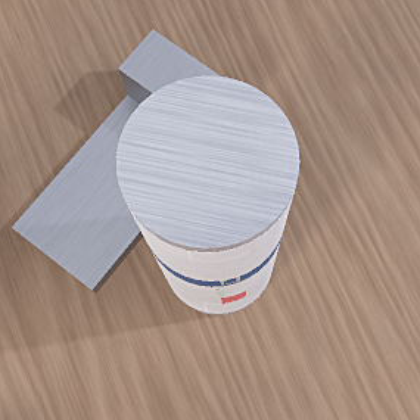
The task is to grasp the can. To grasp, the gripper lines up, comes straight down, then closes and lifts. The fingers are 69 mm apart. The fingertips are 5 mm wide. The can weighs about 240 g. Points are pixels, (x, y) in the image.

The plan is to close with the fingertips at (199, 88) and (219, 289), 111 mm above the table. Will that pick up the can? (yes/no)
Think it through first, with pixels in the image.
Way in: clear.
The fingers overlap it by 23 mm from their tips.
Width at the pads: 52 mm
Once gripped, the pads press on it head-on.
Weight: about 240 g
Center of mass: (214, 223), 1 mm horizontally from the middle of where it's gripped
The pads can hold that.
Answer: yes
